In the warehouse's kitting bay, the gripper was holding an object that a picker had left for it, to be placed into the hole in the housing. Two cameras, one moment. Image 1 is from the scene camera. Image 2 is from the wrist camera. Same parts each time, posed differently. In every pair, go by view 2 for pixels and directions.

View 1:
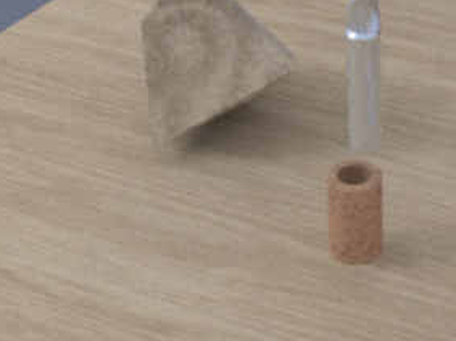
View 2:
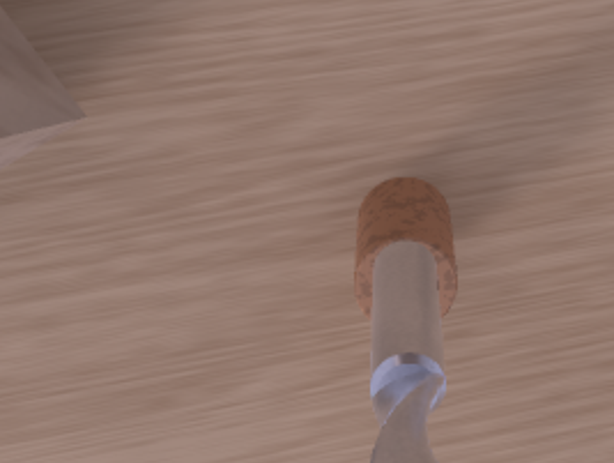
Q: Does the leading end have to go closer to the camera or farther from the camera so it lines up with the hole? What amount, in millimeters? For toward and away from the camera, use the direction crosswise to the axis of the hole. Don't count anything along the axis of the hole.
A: farther, 6.5 mm
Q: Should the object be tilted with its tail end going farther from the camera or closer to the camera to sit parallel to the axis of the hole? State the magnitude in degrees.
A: 0.0°
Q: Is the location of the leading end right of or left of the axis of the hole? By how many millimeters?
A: left, 0.1 mm
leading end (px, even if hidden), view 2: (404, 267)
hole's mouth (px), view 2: (406, 286)

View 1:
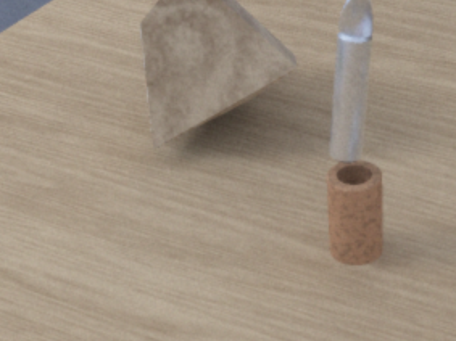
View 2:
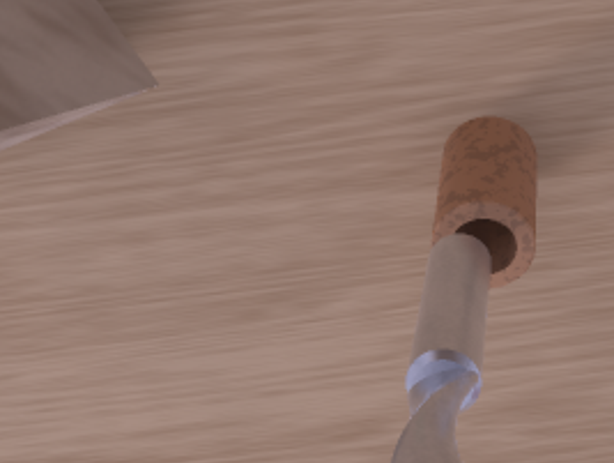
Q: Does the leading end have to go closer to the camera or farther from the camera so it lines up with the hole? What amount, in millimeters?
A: farther, 0.3 mm
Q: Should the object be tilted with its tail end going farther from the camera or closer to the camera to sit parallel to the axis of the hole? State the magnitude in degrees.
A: farther, 9.6°
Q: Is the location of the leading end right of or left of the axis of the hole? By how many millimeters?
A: left, 3.6 mm
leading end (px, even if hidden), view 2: (459, 260)
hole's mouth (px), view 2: (483, 247)

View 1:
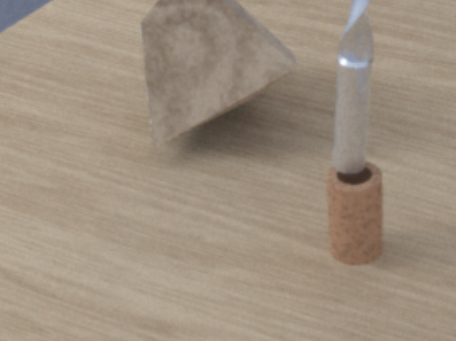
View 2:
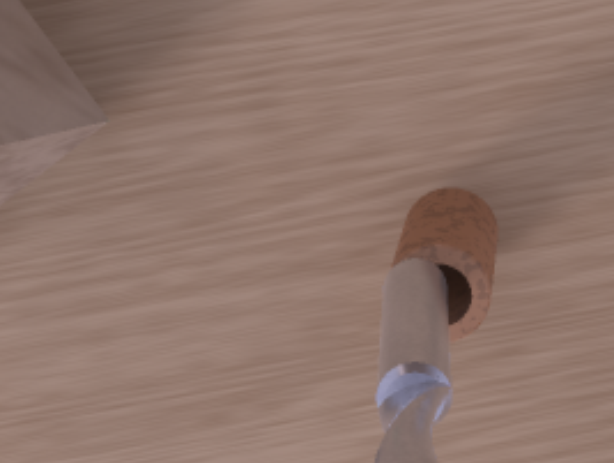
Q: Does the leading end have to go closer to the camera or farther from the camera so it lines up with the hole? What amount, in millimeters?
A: farther, 1.0 mm
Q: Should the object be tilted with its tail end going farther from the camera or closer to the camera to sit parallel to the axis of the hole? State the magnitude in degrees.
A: farther, 1.4°
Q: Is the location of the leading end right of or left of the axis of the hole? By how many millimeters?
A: left, 3.9 mm
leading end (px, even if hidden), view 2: (415, 285)
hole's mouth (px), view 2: (438, 295)

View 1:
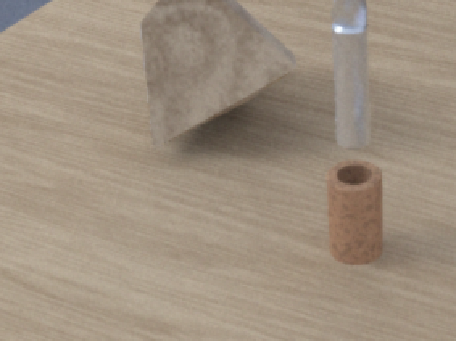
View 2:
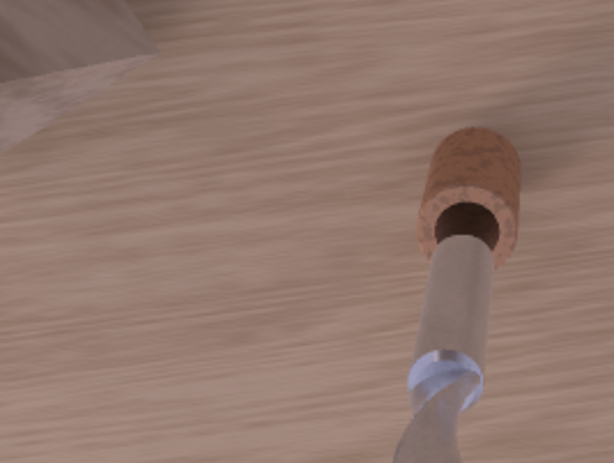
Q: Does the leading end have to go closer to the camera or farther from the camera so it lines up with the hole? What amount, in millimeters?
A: 0.0 mm
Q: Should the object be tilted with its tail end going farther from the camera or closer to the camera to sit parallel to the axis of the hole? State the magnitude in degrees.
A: 0.0°
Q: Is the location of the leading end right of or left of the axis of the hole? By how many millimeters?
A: 0.0 mm
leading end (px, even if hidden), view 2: (462, 261)
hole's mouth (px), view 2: (467, 231)

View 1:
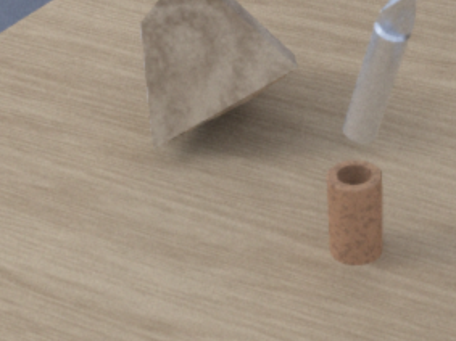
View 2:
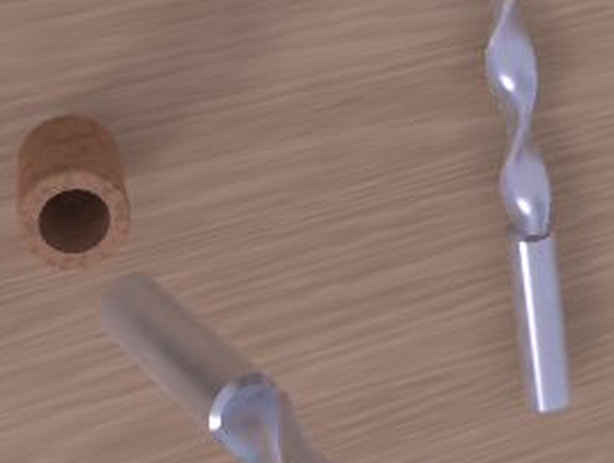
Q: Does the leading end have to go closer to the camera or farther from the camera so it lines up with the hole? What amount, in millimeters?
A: closer, 6.0 mm
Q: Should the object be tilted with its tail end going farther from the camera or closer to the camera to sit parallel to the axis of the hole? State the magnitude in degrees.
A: closer, 0.9°
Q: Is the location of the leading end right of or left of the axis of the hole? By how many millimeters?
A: right, 6.1 mm
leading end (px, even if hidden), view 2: (127, 302)
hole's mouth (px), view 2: (74, 221)

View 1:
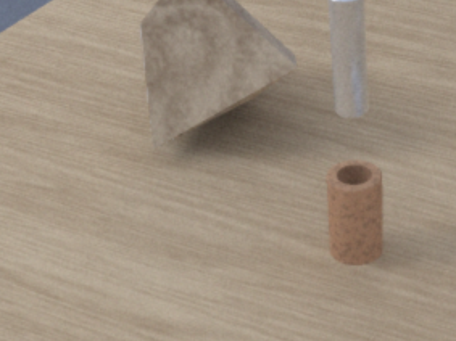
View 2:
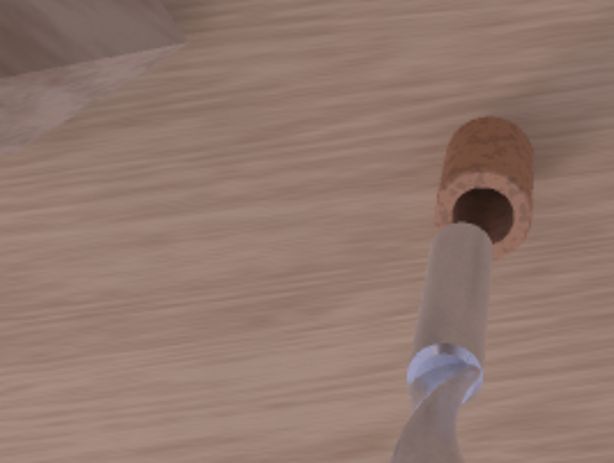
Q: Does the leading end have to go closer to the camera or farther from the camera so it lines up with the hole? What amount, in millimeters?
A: farther, 2.6 mm
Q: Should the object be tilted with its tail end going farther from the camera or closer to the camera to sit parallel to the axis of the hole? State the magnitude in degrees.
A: closer, 1.7°
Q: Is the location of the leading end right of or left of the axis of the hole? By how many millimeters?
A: left, 2.7 mm
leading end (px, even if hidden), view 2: (462, 248)
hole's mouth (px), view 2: (482, 216)
